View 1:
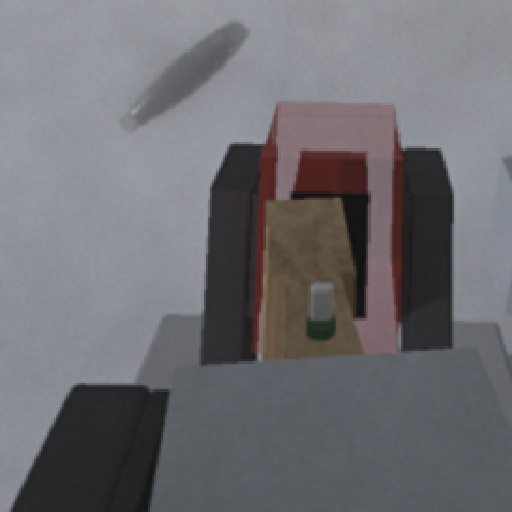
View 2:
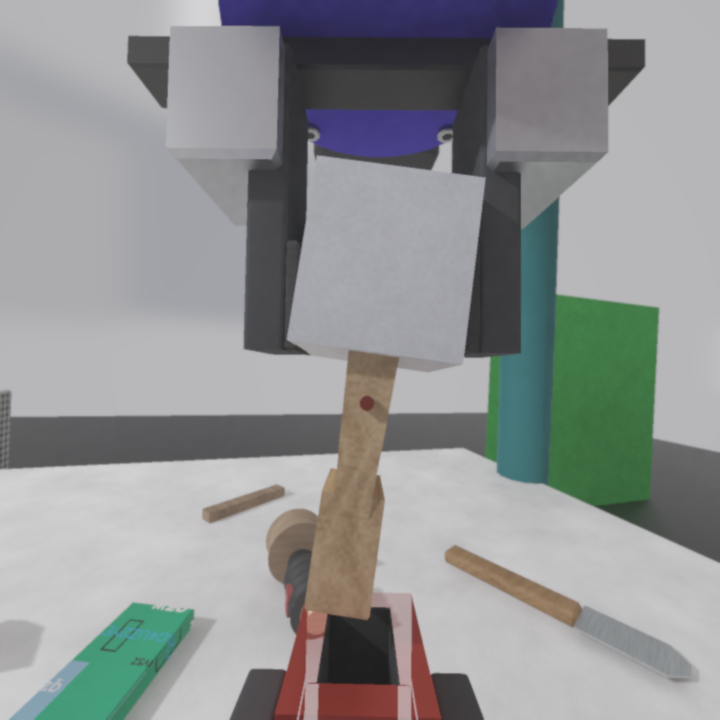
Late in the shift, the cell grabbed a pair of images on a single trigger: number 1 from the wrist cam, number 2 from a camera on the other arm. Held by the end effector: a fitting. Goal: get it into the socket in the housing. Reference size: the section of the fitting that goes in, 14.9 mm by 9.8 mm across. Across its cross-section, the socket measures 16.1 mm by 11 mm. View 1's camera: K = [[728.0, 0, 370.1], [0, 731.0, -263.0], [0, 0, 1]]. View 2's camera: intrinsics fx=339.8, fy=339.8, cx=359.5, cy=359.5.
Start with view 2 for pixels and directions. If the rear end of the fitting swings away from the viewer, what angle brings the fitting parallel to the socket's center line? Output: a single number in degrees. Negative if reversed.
0

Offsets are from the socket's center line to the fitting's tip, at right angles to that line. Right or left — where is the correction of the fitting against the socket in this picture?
Right

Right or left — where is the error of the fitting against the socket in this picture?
Left

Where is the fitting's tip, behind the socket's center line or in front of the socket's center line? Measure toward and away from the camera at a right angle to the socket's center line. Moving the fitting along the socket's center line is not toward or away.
Behind

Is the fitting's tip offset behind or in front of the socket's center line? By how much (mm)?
Behind, 3.0 mm
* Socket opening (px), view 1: x=328, y=254
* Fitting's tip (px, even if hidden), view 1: x=301, y=256
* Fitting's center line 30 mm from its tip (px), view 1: x=316, y=437
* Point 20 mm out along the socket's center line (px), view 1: x=320, y=352
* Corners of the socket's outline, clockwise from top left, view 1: x=292, y=193, x=368, y=194, x=365, y=317, x=287, y=316
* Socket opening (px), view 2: x=358, y=639
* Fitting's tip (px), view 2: x=339, y=587
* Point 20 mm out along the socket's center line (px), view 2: x=360, y=511
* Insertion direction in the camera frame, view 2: [-0.02, 1.00, -0.08]
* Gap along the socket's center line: 6.3 mm
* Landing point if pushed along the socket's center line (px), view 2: x=338, y=626
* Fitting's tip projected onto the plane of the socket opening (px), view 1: x=305, y=231
